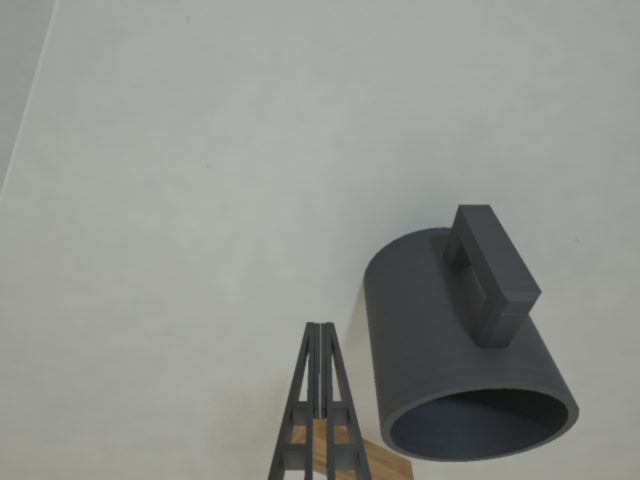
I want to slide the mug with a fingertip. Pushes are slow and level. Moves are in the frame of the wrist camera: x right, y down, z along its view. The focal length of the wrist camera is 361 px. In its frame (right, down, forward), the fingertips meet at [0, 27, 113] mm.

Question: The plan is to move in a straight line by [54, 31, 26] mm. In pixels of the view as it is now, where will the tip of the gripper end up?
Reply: [459, 390]

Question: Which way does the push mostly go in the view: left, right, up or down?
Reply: right

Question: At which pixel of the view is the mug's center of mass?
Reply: [448, 322]

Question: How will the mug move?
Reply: It slides along with almost no turn.

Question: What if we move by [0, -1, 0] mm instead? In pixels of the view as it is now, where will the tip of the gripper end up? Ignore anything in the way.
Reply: [320, 323]

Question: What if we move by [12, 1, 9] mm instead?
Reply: [356, 326]

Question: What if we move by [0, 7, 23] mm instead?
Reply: [320, 331]

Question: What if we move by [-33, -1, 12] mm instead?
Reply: [225, 316]

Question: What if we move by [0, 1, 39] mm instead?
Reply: [320, 307]

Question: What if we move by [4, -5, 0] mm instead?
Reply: [332, 311]

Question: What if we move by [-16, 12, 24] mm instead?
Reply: [278, 344]
